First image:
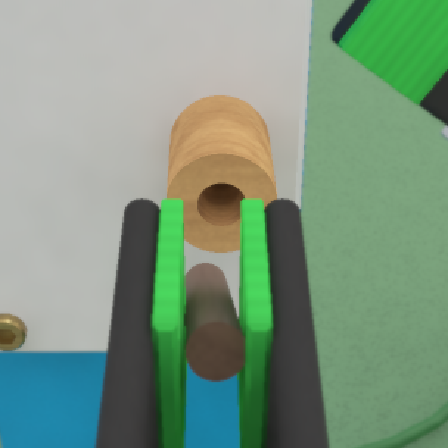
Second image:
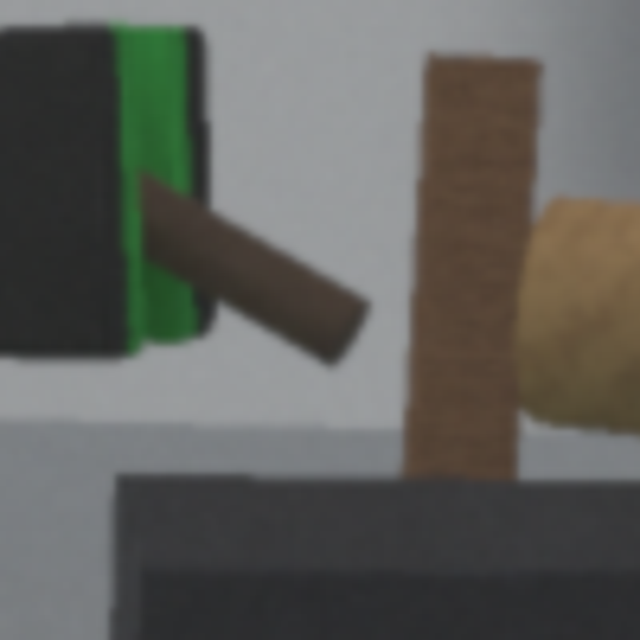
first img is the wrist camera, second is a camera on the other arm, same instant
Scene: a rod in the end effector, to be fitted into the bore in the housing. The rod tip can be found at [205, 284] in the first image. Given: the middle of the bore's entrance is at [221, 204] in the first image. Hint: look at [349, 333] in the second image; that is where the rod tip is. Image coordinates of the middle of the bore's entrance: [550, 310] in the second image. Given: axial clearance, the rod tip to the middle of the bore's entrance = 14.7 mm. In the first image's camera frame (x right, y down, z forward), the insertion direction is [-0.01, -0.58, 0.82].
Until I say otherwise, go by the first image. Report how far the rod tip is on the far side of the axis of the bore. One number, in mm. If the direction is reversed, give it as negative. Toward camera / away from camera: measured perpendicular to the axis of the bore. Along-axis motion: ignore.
3

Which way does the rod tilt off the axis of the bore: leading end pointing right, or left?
left

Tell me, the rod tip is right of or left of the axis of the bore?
left

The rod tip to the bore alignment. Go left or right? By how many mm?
right, 2 mm

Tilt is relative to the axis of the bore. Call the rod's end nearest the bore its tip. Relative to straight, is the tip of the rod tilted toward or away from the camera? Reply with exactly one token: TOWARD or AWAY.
AWAY

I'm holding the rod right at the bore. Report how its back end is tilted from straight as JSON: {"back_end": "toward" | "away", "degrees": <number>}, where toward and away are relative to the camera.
{"back_end": "toward", "degrees": 23}
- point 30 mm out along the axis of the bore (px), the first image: [225, 334]
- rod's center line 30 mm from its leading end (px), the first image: [213, 336]
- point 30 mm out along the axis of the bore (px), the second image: [136, 267]
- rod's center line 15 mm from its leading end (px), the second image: [169, 229]
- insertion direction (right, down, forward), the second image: [0.95, 0.07, -0.31]
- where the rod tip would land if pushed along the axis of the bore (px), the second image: [556, 356]
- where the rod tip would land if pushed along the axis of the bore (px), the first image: [205, 226]
